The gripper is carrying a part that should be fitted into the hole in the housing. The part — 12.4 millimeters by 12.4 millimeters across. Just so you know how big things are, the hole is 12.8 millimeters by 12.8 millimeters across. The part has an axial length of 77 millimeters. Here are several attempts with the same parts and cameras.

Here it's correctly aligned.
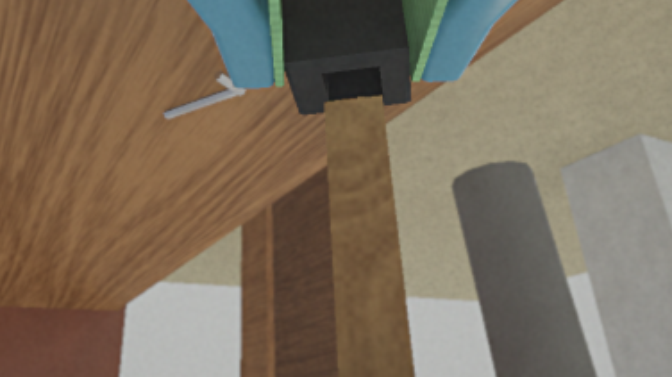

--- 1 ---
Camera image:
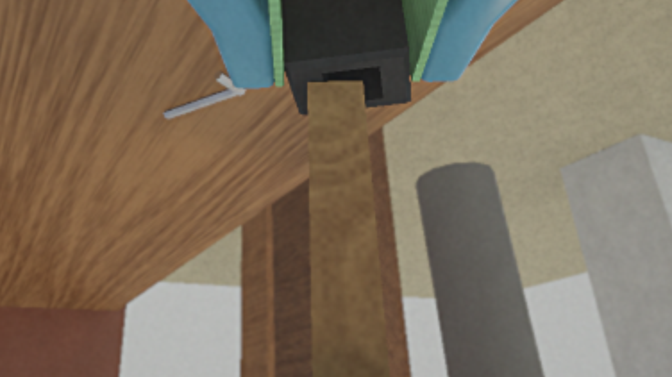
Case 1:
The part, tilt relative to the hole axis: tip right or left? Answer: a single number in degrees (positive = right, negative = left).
0
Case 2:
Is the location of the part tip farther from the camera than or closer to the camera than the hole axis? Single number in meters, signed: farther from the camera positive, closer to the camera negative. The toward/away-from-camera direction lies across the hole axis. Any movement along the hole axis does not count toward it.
0.0026
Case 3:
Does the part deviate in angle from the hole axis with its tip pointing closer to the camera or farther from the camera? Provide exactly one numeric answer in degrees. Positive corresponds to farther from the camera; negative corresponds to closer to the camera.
4
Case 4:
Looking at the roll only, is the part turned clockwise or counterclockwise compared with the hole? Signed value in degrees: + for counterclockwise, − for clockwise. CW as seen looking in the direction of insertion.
-9
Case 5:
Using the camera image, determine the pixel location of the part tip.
(334, 96)
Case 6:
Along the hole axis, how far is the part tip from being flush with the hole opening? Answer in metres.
0.0006 m

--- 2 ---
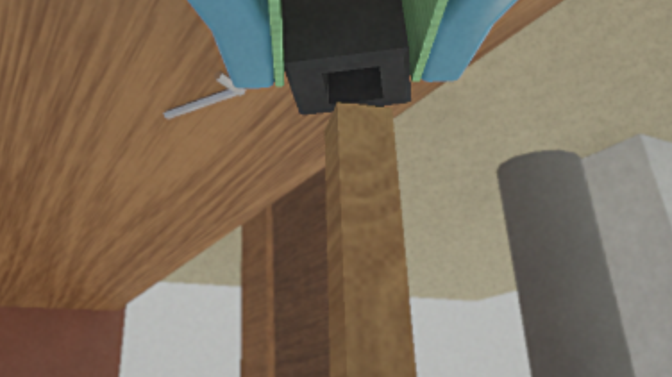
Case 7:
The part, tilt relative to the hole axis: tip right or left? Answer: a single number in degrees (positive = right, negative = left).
2
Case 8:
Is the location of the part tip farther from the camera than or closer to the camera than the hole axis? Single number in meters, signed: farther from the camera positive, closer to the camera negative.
0.0027
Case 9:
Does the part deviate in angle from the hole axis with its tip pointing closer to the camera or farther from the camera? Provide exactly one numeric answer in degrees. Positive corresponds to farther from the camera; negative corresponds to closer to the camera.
-2
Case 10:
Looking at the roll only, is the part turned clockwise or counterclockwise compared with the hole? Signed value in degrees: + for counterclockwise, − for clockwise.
-21
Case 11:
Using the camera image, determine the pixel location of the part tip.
(357, 117)
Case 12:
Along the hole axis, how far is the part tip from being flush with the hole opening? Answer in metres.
0.0066 m

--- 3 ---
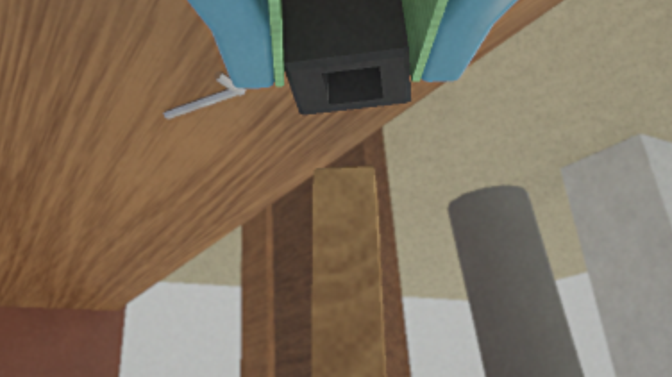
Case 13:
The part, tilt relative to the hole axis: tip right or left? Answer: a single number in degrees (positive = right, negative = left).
3
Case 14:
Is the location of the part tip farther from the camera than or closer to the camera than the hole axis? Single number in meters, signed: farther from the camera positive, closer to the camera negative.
0.0036
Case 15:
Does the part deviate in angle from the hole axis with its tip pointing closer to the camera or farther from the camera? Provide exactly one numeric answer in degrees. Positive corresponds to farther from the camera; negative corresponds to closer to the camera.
-2
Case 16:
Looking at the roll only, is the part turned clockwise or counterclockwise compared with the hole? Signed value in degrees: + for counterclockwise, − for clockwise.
-1
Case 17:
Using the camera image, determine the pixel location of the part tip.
(346, 177)
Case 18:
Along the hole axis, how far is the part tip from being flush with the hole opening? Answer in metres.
0.0210 m

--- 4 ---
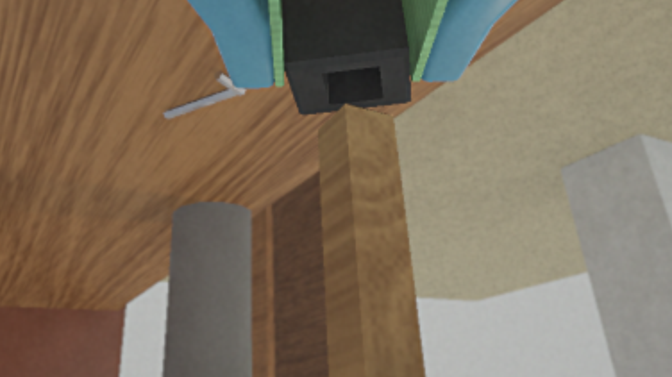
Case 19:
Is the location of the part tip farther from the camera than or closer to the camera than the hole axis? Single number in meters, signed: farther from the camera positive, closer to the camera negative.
0.0023
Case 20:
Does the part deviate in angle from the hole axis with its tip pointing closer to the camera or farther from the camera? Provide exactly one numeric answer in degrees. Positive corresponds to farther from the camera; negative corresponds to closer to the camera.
-2
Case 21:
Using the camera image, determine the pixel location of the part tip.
(354, 120)
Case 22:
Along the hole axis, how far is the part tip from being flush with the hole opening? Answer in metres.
0.0078 m

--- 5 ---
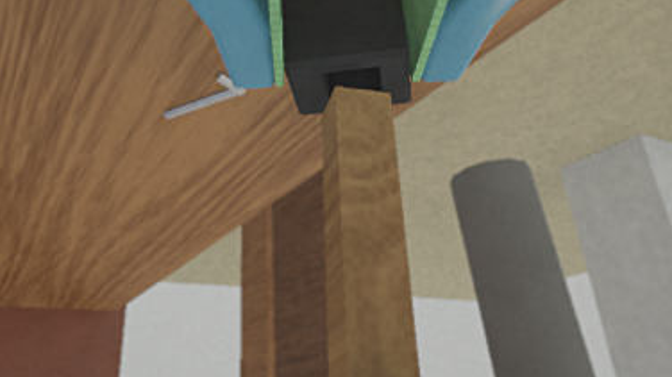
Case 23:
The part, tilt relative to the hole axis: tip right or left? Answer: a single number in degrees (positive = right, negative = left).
1
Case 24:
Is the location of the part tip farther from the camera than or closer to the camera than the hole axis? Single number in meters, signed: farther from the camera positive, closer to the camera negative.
0.0000
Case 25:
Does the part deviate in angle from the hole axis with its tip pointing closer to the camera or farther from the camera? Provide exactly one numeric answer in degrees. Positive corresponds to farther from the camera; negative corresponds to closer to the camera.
0
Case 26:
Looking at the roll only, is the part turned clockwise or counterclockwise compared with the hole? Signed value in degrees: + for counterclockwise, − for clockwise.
-22
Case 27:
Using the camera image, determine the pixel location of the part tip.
(354, 103)
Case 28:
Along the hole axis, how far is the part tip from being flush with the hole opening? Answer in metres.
0.0045 m

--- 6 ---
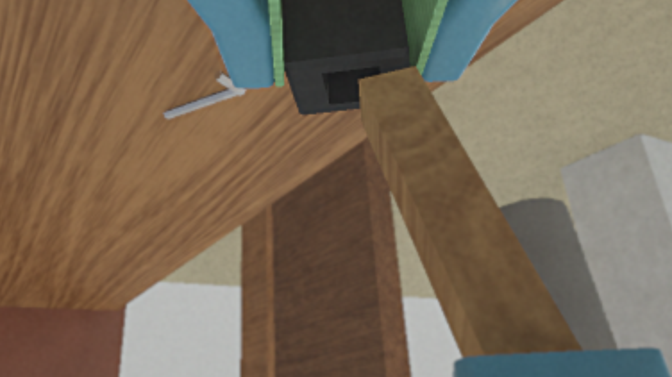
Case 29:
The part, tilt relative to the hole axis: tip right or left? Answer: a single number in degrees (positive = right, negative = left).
-13
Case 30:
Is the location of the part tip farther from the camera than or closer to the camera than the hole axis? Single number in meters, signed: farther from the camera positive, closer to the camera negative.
-0.0053
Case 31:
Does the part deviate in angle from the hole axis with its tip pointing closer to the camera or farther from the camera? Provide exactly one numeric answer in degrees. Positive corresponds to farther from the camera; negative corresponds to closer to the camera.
13
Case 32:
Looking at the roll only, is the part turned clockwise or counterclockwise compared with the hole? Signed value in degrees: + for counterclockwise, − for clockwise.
-5
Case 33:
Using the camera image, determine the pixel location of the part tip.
(387, 93)
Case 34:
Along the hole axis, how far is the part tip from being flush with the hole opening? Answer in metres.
0.0063 m

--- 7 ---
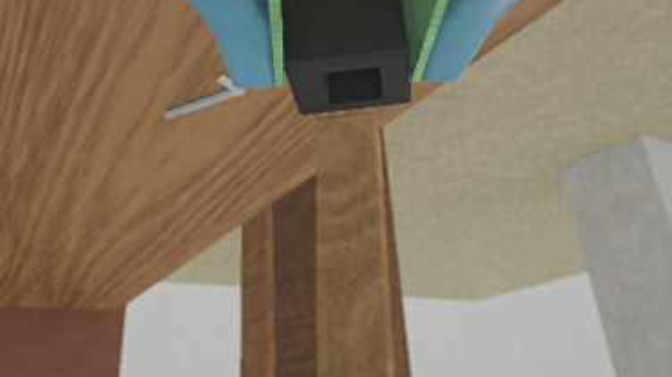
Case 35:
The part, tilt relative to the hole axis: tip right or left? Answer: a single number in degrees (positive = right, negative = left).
2
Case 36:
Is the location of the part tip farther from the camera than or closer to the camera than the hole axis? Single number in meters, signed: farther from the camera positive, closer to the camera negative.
0.0012
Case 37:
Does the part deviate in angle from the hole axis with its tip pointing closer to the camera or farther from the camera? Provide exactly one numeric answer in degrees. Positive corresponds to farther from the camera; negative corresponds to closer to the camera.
-6
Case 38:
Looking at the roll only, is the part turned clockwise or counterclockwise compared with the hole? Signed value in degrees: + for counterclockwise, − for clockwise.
3
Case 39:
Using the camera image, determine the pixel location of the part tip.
(349, 125)
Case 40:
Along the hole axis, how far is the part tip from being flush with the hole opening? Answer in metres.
0.0095 m
